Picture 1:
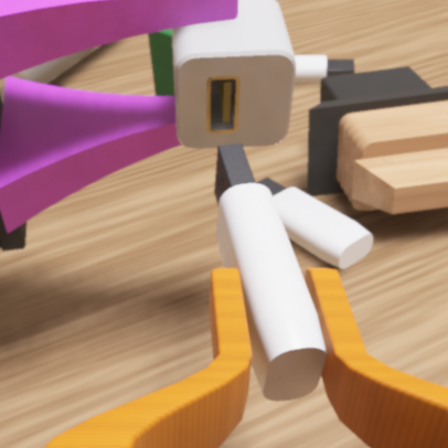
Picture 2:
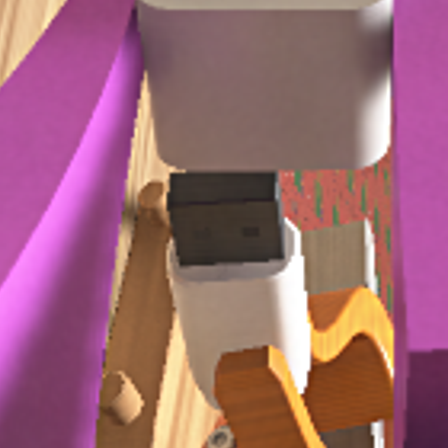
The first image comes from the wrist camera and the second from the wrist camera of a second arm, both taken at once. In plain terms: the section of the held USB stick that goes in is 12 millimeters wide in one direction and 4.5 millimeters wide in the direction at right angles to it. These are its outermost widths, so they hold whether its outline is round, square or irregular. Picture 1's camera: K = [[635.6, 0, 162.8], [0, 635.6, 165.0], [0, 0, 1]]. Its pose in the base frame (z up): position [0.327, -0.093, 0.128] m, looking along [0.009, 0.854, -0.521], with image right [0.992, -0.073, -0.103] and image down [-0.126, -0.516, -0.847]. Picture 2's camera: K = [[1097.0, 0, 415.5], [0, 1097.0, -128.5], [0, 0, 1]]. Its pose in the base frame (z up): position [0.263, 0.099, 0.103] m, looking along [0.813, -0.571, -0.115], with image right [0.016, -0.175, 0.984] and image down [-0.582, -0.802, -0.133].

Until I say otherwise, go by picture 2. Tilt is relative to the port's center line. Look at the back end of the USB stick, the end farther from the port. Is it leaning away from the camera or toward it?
Away

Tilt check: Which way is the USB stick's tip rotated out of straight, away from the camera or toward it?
The tip is rotated 6.9° toward the camera.

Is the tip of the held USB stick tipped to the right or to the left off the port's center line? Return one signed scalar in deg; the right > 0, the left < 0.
-2.2

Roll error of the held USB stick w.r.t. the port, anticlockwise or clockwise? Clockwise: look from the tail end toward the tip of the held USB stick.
clockwise

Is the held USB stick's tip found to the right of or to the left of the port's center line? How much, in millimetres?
6 mm left

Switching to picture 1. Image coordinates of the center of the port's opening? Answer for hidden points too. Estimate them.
x=222, y=105

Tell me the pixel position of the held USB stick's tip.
x=227, y=168

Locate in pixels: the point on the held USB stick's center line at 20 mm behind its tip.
x=253, y=249

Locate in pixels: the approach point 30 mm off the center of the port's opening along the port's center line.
x=238, y=222

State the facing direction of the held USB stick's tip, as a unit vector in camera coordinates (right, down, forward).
[-0.14, -0.66, 0.74]

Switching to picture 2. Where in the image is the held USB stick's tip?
x=222, y=184

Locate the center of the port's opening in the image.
x=275, y=109

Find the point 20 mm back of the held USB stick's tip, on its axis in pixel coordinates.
x=239, y=285

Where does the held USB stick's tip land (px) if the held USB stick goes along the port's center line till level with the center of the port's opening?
x=216, y=109

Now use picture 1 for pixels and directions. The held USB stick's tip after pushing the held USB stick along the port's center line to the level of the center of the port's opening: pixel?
x=222, y=130

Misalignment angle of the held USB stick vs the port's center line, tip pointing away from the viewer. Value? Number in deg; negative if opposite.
0.2
